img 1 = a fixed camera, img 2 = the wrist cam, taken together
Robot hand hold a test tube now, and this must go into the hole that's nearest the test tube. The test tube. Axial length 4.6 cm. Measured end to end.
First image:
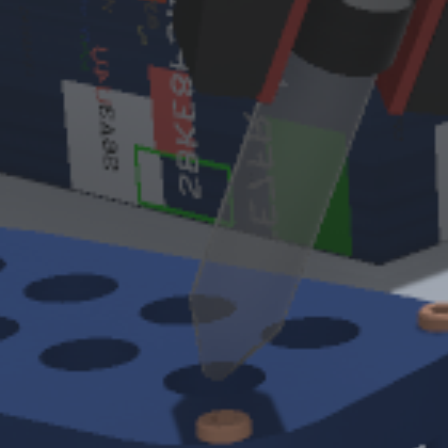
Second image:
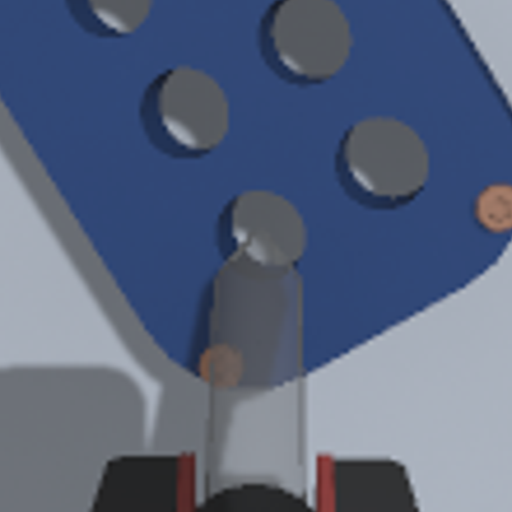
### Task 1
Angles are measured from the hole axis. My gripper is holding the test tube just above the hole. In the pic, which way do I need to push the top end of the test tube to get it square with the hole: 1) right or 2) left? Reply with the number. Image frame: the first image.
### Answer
2
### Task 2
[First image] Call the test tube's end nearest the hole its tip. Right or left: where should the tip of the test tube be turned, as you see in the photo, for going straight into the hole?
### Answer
right
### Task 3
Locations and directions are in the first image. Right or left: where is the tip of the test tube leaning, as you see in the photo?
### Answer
left
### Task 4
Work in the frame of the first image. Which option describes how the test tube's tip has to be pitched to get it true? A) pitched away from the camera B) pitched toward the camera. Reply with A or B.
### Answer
B
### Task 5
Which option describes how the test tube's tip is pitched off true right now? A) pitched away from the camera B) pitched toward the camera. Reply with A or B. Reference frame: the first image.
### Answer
A
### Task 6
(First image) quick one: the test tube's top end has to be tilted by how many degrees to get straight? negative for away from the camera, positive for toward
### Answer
-23°
